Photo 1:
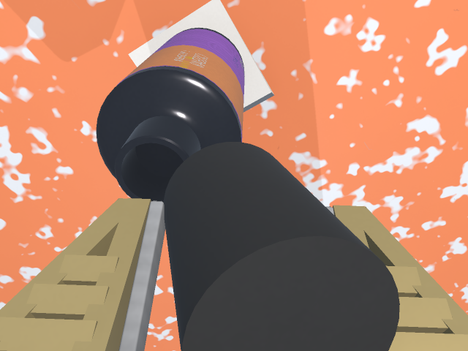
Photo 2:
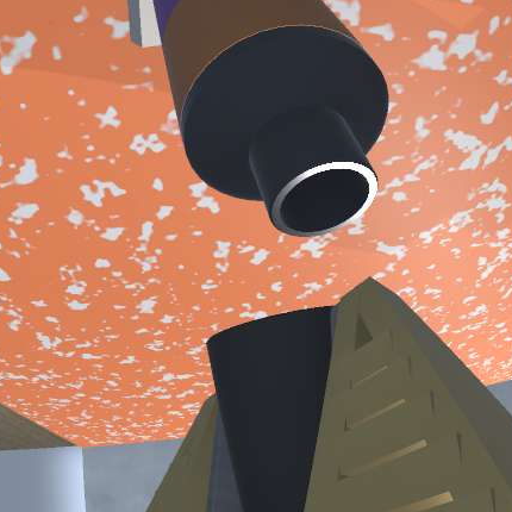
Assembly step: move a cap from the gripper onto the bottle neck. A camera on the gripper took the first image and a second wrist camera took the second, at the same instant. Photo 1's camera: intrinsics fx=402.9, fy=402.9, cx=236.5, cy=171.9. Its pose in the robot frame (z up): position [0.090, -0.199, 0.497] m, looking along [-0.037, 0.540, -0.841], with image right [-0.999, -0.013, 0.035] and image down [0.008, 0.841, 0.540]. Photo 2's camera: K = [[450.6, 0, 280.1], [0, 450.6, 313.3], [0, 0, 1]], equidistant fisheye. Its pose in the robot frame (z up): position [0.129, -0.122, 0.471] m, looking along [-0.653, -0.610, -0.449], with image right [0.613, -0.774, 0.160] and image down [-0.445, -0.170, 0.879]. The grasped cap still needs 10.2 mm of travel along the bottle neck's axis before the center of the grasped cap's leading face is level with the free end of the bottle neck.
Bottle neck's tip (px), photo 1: [154, 173]
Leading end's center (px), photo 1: [228, 203]
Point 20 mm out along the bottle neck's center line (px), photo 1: [124, 238]
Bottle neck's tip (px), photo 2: [325, 202]
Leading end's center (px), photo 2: [282, 326]
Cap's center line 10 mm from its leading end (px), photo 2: [298, 399]
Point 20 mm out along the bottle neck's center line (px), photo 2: [385, 342]
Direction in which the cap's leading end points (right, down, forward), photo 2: [-0.21, -0.96, 0.17]
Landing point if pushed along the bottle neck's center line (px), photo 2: [262, 264]
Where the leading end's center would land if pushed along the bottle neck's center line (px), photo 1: [231, 174]

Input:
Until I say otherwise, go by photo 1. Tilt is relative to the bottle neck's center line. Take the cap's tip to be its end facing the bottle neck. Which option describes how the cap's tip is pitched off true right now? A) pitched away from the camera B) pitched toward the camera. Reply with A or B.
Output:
A

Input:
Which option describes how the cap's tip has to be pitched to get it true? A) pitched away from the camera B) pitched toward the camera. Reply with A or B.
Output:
B

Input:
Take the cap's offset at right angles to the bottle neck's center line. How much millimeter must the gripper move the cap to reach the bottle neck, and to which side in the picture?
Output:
13.6 mm to the left

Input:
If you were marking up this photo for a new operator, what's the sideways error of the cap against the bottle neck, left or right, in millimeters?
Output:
Right, 13.6 mm

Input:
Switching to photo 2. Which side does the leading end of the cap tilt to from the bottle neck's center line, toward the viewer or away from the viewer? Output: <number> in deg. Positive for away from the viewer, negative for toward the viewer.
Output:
-14

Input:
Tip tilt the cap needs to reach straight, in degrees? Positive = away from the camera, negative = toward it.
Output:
+14°
